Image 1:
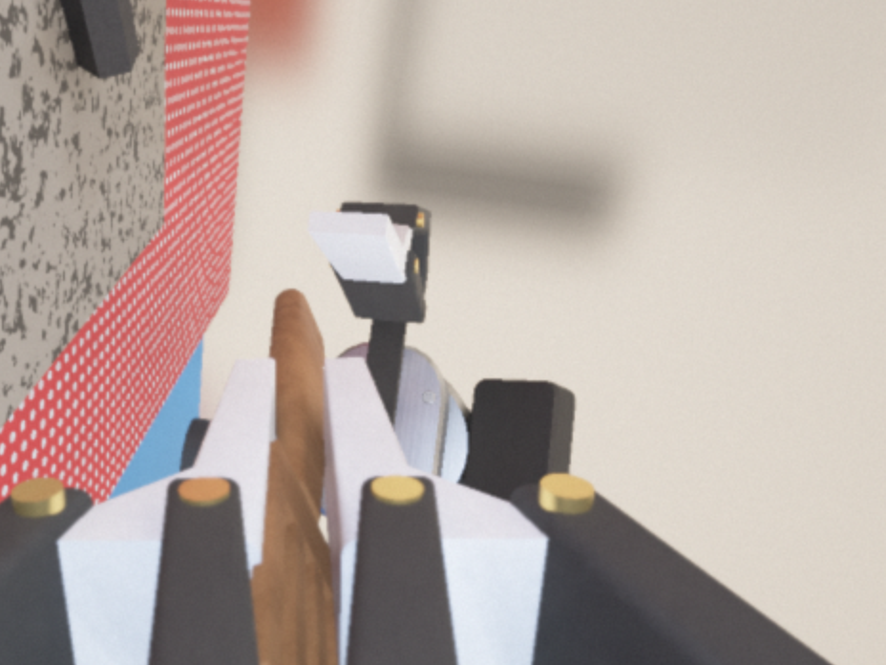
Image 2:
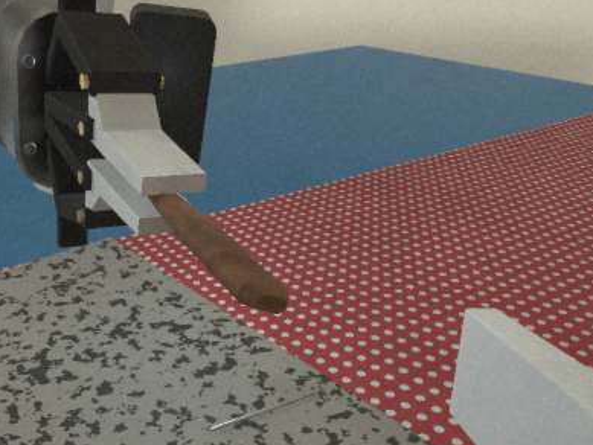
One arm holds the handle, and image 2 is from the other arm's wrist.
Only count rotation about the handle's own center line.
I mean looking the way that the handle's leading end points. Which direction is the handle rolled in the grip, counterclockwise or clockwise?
counterclockwise

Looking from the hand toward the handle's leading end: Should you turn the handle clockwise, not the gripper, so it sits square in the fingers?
yes

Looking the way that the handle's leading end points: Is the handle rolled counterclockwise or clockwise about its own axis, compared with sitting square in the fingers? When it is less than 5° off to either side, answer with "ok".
counterclockwise
